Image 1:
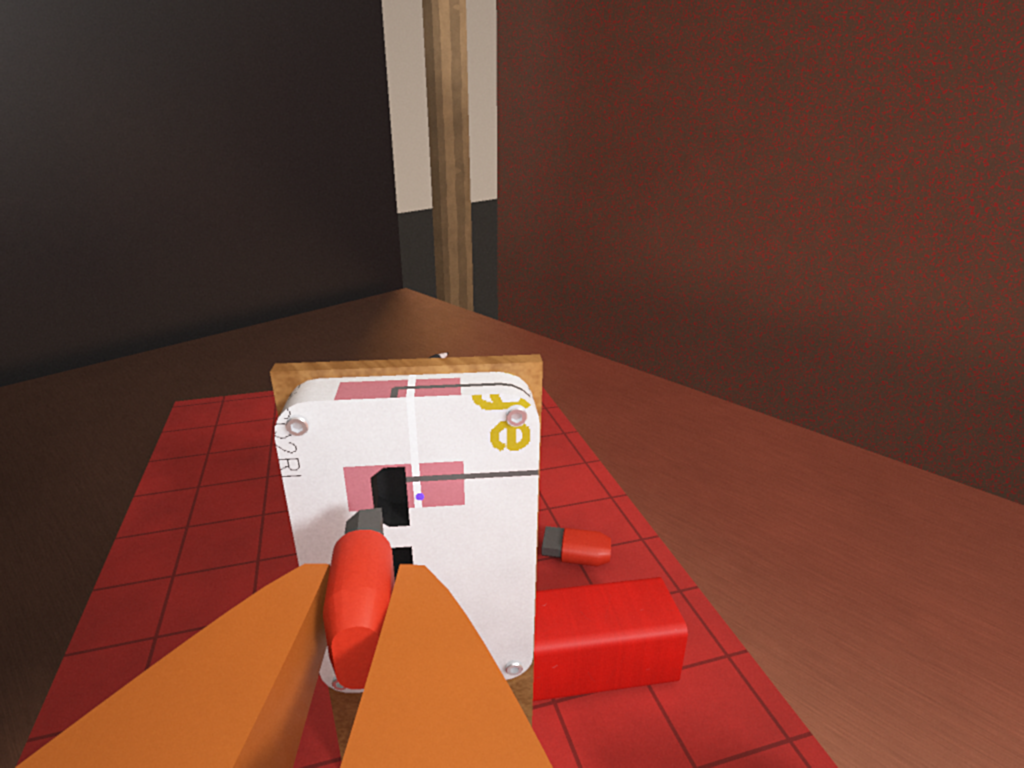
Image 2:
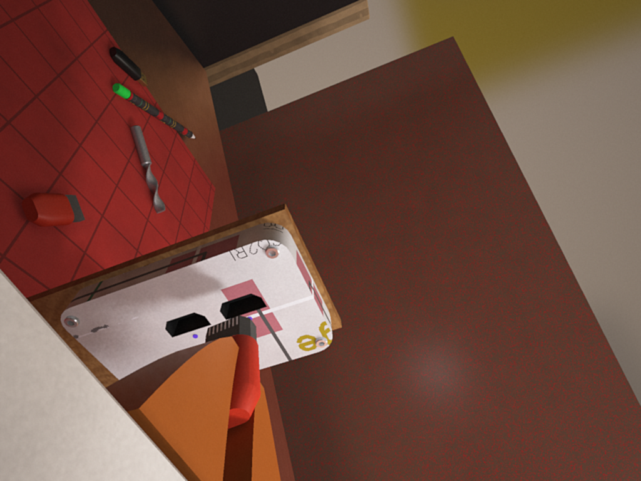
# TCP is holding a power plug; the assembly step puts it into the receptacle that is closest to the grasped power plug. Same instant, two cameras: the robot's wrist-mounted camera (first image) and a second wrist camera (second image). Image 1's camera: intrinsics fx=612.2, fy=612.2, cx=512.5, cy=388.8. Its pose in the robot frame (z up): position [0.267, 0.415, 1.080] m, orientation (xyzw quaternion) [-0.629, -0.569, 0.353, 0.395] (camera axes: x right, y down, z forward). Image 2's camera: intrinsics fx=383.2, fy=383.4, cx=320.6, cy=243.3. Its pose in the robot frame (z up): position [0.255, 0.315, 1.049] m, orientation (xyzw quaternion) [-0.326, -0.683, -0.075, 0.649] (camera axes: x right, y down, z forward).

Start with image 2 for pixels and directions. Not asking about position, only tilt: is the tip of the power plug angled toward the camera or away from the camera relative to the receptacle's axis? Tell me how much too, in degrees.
0°
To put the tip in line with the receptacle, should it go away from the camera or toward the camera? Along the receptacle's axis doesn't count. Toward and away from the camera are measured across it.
Away
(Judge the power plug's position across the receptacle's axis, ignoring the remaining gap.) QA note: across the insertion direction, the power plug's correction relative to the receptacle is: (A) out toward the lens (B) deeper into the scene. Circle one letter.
B
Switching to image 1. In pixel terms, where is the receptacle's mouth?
(390, 497)
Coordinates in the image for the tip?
(366, 541)
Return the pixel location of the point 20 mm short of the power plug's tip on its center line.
(362, 603)
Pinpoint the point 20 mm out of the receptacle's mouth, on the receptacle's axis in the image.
(382, 554)
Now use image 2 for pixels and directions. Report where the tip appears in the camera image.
(229, 327)
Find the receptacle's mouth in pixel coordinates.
(241, 306)
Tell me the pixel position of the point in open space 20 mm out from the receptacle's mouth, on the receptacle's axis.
(234, 346)
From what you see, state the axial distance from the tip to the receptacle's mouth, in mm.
14.7
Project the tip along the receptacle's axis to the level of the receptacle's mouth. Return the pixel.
(234, 299)
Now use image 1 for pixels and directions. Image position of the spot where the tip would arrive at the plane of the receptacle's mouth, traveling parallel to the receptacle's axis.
(373, 501)
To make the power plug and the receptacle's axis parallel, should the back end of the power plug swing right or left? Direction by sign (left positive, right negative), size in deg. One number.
3
